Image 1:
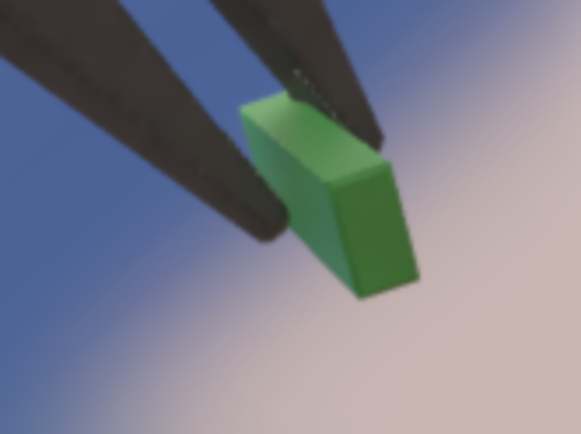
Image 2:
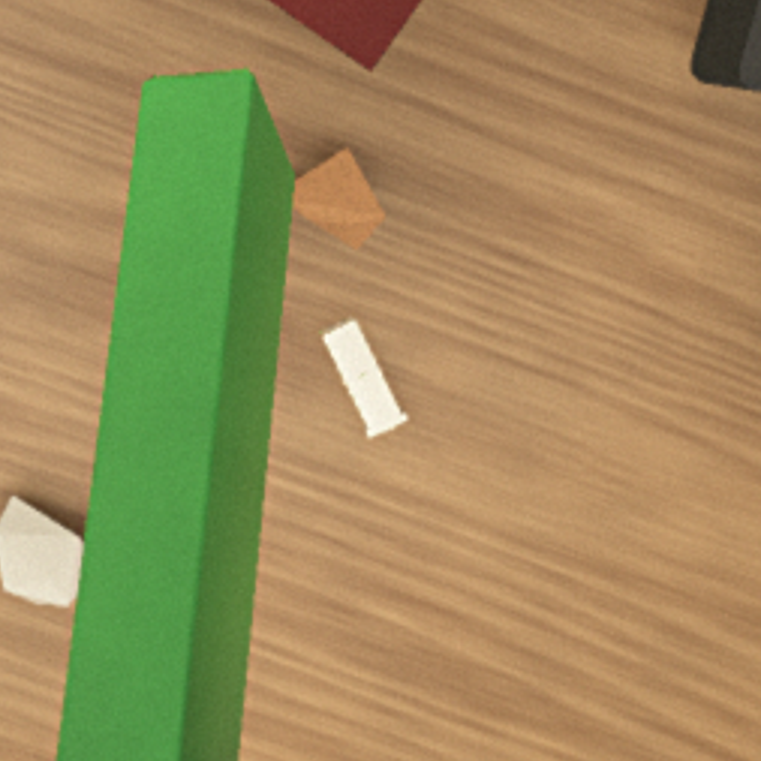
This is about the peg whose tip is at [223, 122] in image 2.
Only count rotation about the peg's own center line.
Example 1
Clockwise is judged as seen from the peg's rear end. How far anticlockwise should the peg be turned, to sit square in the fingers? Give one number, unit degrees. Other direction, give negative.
-18

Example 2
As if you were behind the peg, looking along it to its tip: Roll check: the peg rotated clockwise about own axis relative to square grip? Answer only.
No

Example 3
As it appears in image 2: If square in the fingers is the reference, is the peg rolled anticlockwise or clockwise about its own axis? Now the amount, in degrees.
18° anticlockwise

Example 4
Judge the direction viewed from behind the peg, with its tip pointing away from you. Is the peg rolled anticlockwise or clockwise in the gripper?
Anticlockwise
